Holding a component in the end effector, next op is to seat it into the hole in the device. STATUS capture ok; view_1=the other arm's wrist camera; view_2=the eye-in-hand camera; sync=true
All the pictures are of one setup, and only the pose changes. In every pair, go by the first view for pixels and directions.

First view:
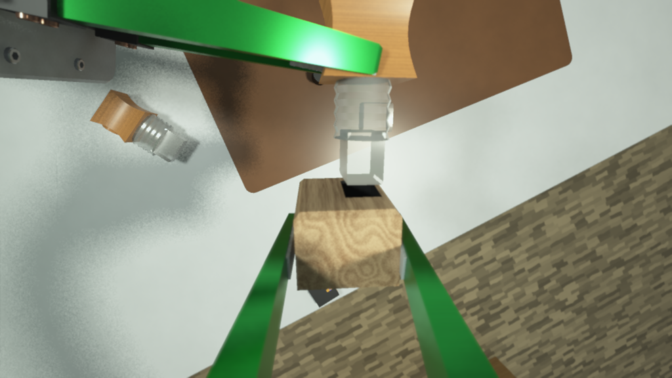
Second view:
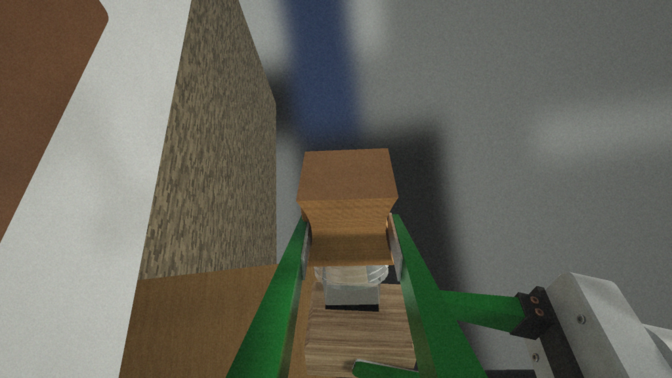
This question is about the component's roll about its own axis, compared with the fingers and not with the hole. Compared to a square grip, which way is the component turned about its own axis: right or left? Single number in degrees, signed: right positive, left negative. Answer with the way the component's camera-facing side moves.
0

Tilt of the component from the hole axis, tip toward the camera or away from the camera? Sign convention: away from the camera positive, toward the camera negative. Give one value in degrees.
-4

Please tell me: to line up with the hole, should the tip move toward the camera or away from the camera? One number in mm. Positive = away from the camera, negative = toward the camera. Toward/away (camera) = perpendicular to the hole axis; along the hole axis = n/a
0.0
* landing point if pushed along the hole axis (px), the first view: [359, 188]

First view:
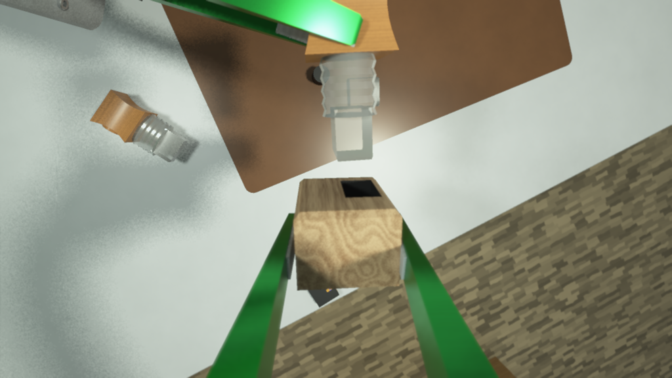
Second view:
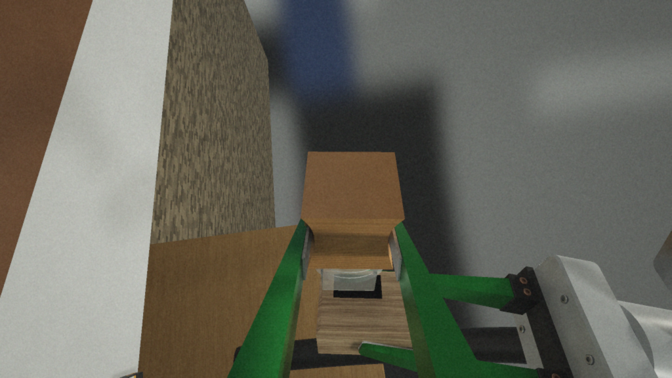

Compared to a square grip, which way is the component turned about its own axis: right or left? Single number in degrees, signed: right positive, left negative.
0

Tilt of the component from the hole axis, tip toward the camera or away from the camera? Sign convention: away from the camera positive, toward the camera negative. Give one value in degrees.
0

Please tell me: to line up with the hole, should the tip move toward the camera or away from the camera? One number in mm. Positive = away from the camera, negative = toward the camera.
-5.2
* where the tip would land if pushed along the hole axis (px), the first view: [351, 184]
